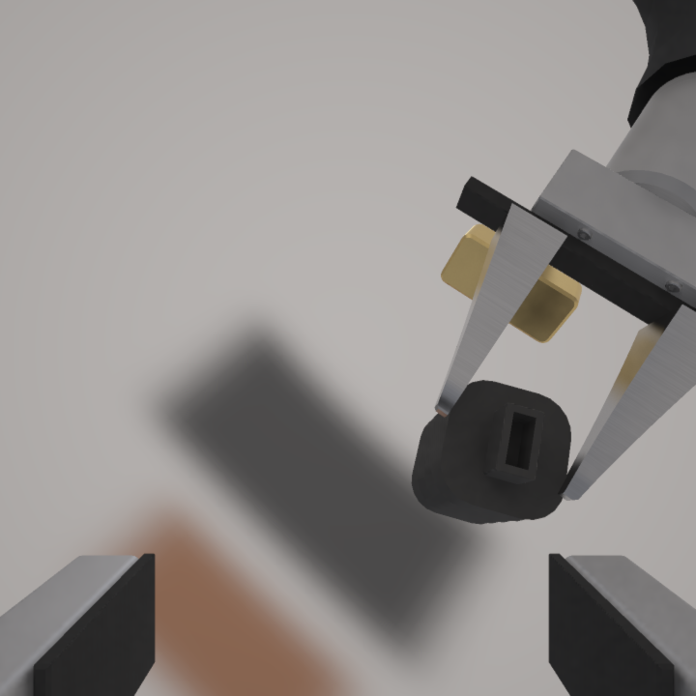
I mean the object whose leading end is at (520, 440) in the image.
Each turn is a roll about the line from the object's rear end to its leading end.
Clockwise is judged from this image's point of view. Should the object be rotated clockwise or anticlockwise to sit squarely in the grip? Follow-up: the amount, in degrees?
clockwise, 20°

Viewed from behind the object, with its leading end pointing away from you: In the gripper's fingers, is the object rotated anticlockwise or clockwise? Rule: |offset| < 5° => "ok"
clockwise

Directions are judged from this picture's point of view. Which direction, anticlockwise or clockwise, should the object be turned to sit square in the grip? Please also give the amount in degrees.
clockwise, 20°
